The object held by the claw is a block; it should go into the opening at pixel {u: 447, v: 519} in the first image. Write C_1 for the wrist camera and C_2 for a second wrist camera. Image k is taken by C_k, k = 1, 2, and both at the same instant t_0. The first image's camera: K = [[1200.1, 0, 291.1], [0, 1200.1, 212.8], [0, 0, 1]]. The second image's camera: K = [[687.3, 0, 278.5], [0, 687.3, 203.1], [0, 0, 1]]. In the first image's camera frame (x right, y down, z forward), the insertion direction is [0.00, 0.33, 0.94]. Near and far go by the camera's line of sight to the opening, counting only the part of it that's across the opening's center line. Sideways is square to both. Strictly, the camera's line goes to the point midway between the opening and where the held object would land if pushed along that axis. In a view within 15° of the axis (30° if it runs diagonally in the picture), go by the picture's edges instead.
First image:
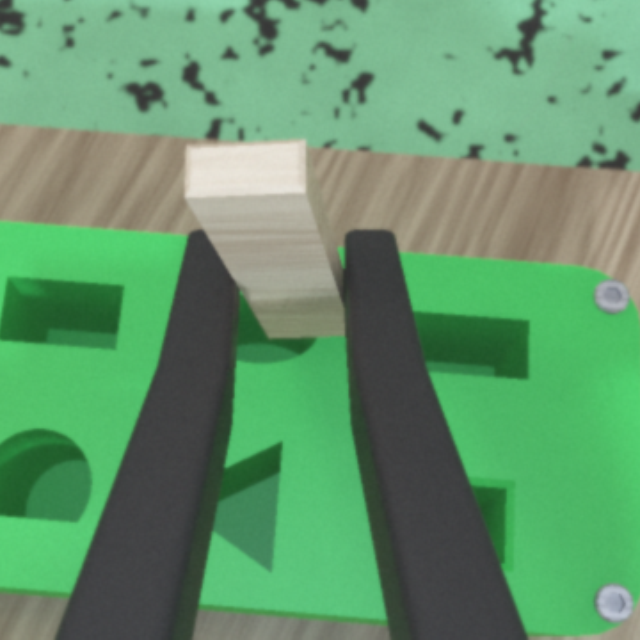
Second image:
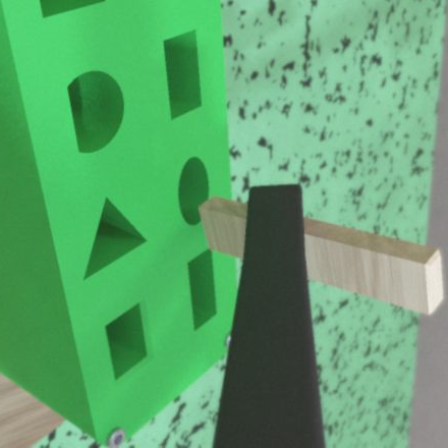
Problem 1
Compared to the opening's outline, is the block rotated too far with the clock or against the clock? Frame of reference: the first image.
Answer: against

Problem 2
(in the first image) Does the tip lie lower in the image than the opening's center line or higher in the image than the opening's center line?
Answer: higher

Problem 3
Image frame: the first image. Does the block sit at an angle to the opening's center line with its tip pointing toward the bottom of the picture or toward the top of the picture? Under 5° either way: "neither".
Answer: neither

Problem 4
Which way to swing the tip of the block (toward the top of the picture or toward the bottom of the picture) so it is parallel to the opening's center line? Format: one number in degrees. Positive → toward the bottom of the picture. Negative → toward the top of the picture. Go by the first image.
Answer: -0.3

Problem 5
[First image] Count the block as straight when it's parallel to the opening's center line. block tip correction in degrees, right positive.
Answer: -7.3
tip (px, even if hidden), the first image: (311, 319)
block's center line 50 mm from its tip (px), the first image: (269, 223)
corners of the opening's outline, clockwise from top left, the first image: (389, 477), (507, 487), (506, 563), (385, 553)
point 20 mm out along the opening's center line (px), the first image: (463, 507)
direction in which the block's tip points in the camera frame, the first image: [0.13, 0.34, 0.93]
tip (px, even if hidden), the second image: (209, 222)
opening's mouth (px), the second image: (130, 343)
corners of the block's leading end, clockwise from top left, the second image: (198, 207), (210, 198), (219, 235), (208, 244)
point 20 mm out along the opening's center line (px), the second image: (183, 373)
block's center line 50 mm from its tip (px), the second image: (359, 262)
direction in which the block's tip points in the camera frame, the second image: [-0.79, -0.18, 0.59]
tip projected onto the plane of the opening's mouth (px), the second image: (199, 218)
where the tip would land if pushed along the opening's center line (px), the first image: (311, 324)

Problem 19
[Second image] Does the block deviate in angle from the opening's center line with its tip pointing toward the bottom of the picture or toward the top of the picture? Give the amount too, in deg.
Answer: down, 4.7°

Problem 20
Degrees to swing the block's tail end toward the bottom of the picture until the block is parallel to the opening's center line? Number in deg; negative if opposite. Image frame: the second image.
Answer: 4.7
